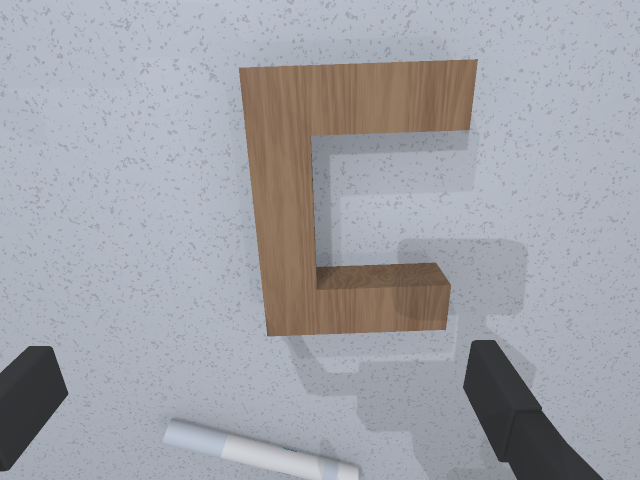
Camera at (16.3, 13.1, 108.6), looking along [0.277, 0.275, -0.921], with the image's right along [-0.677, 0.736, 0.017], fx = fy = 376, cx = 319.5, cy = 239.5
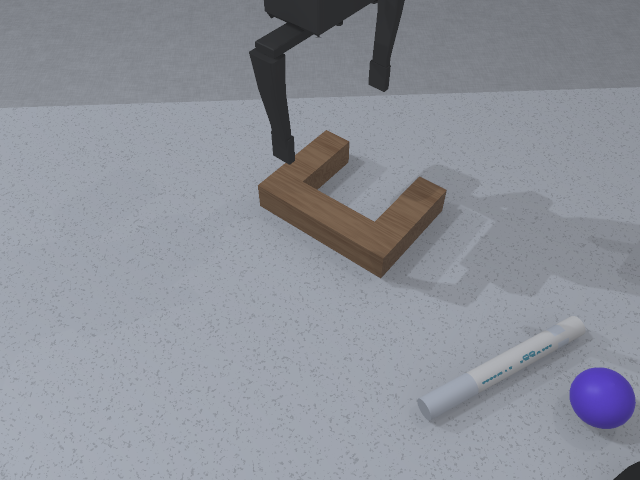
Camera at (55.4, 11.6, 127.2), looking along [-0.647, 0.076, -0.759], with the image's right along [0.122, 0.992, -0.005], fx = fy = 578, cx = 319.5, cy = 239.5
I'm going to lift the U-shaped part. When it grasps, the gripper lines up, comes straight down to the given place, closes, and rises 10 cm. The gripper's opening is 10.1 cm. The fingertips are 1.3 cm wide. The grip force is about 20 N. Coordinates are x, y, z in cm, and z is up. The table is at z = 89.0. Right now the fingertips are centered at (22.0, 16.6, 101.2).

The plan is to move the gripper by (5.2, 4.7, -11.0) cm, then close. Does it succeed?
No.
